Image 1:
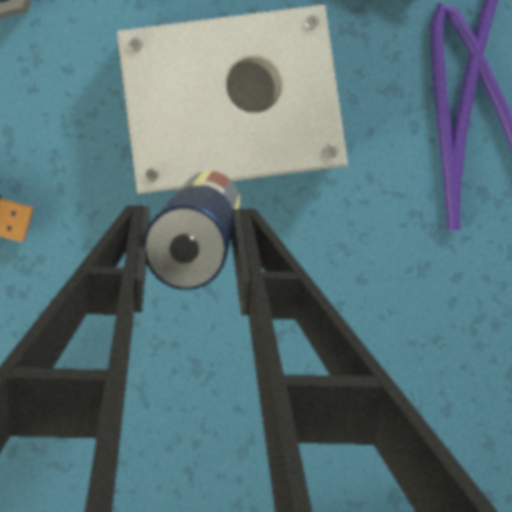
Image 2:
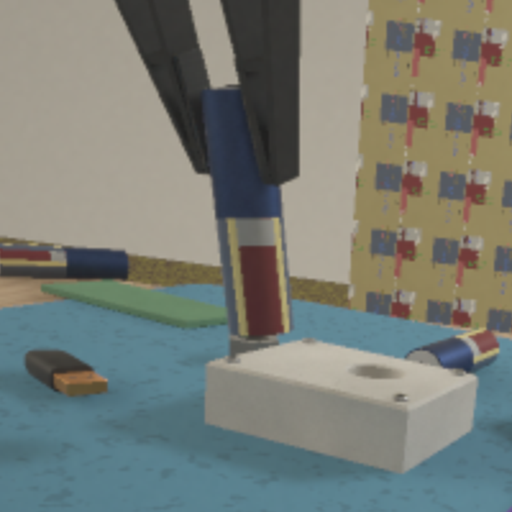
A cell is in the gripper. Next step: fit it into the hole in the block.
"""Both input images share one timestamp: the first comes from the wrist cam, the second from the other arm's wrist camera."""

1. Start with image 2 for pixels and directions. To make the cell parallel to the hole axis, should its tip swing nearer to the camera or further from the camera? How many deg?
2° further
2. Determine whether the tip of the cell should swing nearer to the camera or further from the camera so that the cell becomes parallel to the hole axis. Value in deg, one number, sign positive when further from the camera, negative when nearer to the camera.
2
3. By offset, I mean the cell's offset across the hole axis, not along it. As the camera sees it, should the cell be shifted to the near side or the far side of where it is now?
the far side
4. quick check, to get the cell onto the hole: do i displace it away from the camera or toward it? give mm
away from the camera, 18.5 mm
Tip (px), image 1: (209, 200)
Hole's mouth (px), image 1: (254, 84)
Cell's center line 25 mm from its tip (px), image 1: (202, 214)
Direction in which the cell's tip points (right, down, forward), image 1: [0.11, 0.00, 0.99]
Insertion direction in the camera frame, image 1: [-0.02, 0.06, 1.00]
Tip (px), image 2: (262, 331)
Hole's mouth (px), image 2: (375, 371)
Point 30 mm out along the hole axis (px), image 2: (383, 280)
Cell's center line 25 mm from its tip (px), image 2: (252, 244)
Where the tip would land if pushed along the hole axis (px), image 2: (260, 377)
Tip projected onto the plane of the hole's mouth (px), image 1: (207, 195)
